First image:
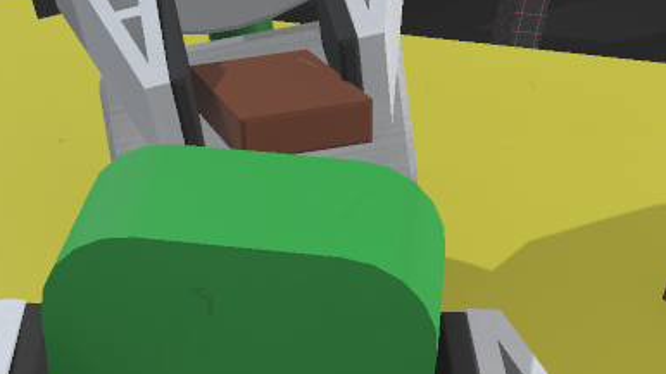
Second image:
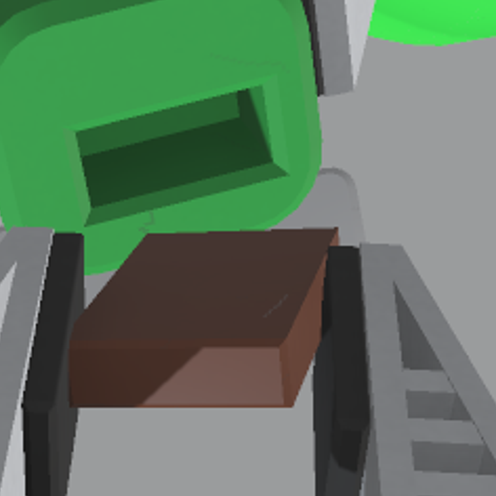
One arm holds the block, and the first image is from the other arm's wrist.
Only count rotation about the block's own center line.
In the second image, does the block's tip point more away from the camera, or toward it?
away

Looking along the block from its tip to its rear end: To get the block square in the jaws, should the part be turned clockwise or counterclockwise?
counterclockwise

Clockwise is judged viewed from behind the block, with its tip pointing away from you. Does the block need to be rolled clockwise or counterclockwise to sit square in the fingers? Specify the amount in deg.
9 degrees clockwise
